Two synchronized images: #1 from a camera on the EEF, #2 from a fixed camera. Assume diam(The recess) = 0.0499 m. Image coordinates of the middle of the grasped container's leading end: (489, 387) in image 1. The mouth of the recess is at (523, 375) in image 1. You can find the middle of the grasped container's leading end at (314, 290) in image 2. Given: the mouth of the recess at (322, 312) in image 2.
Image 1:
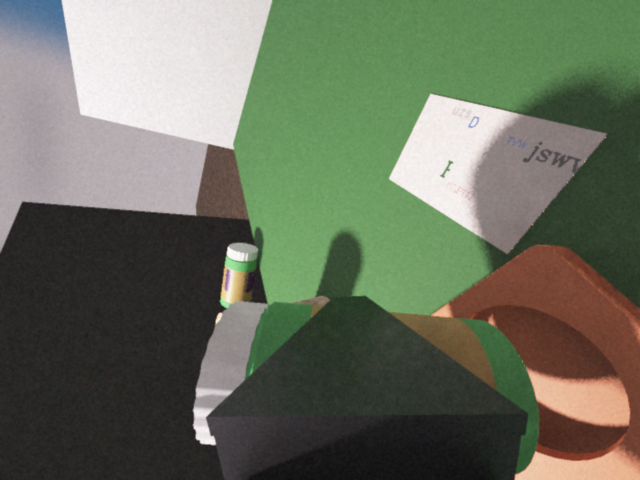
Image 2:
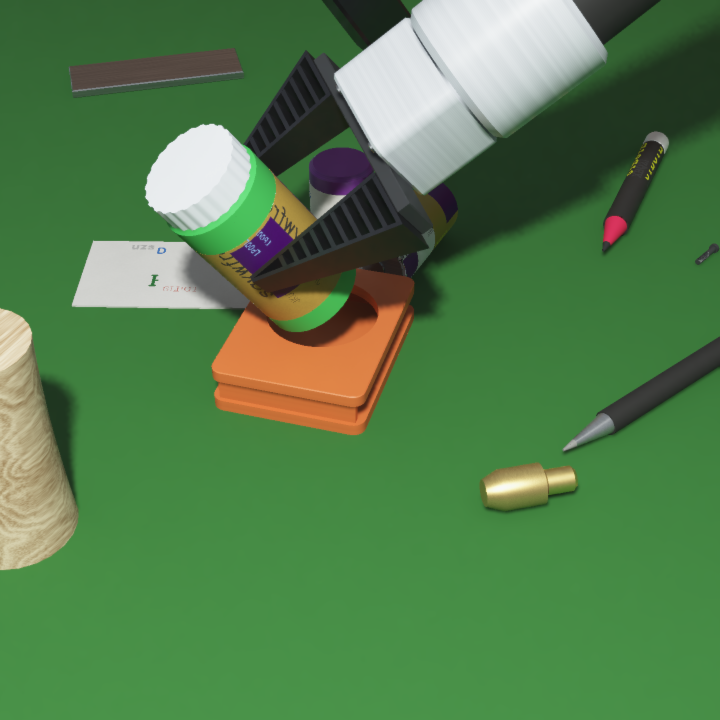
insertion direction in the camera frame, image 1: [0.82, 0.04, 0.57]
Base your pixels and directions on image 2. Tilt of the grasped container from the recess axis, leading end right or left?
right
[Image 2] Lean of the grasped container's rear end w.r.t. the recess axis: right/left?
left
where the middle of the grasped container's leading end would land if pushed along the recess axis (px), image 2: (315, 318)
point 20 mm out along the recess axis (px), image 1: (499, 392)
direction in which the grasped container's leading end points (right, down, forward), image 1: [1.00, 0.09, 0.01]
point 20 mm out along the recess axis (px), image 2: (321, 275)
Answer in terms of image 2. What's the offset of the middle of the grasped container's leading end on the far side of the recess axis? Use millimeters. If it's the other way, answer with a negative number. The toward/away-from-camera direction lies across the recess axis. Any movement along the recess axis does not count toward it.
-4.2
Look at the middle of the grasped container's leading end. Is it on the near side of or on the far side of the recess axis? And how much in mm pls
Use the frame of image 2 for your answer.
near side, 4.2 mm
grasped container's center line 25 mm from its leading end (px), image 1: (417, 381)
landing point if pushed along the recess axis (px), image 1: (507, 375)
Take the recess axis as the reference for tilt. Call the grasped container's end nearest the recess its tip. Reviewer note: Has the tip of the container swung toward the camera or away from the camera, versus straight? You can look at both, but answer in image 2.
The tip has swung 15° away from the camera.
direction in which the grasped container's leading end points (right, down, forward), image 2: [0.51, 0.48, 0.71]
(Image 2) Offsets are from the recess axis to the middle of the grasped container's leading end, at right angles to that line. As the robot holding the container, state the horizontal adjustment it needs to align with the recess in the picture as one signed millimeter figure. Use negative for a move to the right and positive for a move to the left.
-3.1 mm
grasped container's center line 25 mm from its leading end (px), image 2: (282, 259)
